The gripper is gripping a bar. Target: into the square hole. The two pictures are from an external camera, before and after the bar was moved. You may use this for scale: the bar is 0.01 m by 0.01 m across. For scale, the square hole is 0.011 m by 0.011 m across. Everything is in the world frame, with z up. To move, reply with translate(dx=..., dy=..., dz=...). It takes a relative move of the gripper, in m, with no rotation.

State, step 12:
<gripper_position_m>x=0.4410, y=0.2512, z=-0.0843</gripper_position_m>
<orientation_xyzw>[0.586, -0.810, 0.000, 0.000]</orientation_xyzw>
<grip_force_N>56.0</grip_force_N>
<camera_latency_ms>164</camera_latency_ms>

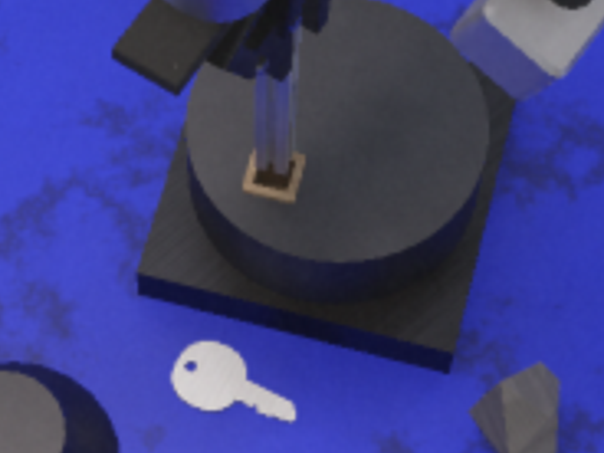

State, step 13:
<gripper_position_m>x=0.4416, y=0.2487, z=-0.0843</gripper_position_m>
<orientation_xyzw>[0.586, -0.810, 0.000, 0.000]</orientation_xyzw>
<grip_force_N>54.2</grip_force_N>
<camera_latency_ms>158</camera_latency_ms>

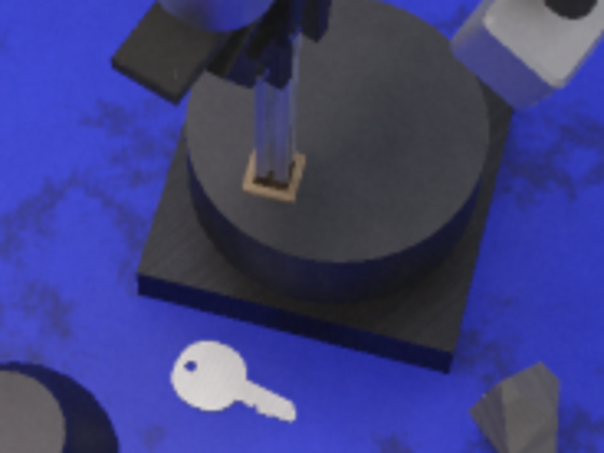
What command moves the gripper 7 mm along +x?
translate(dx=0.0070, dy=0.0000, dz=0.0000)

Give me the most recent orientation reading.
[0.586, -0.810, 0.000, 0.000]
